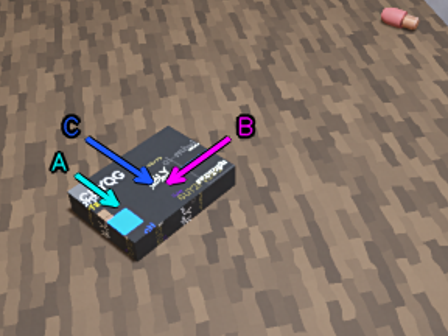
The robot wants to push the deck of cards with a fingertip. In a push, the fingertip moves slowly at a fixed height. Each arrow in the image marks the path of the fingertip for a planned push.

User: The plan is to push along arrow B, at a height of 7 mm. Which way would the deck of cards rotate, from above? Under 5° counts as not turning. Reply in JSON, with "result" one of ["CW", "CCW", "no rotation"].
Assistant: {"result": "no rotation"}
